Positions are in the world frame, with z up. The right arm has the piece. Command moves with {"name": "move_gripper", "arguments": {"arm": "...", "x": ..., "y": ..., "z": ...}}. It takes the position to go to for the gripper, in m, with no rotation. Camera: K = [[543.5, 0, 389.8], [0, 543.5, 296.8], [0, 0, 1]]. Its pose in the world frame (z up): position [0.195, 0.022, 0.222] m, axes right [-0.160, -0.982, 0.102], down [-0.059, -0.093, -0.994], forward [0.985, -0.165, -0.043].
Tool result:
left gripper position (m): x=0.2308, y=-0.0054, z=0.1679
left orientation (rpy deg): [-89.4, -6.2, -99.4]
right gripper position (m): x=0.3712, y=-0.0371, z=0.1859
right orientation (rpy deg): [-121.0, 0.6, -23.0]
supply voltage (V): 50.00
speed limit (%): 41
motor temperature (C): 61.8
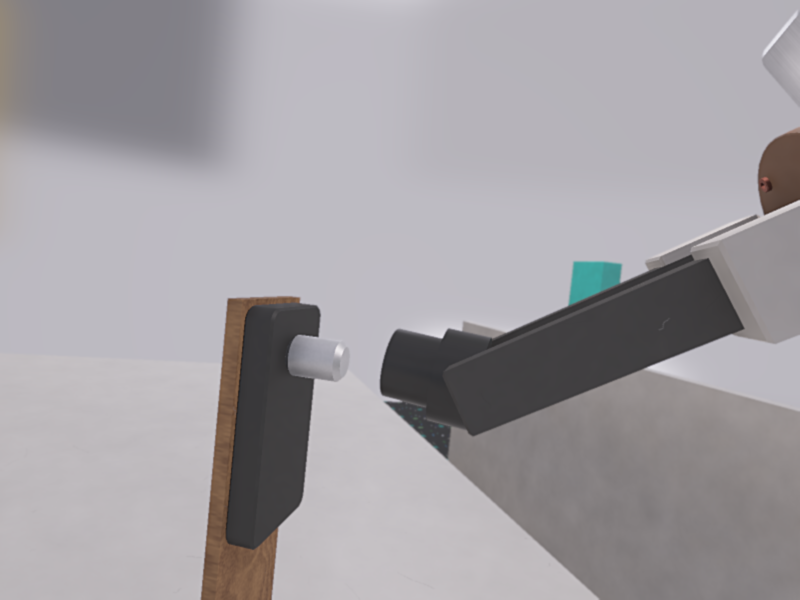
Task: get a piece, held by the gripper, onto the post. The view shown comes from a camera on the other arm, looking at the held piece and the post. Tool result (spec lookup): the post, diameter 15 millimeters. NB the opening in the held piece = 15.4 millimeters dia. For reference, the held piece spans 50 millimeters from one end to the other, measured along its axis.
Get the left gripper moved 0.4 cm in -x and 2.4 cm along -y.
{"name": "move_gripper", "arguments": {"arm": "left", "x": 0.2268, "y": -0.0294, "z": 0.1679}}
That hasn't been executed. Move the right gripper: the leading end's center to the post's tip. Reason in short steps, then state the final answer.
Now at x=0.3712, y=-0.0371, z=0.1859
Move by x=0.0062, y=0.0157, z=-0.0023
x: 0.3712 + 0.0062 = 0.3774
y: -0.0371 + 0.0157 = -0.0214
z: 0.1859 - 0.0023 = 0.1836
=> {"name": "move_gripper", "arguments": {"arm": "right", "x": 0.3774, "y": -0.0214, "z": 0.1836}}
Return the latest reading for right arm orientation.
[-121.0, 0.6, -23.0]
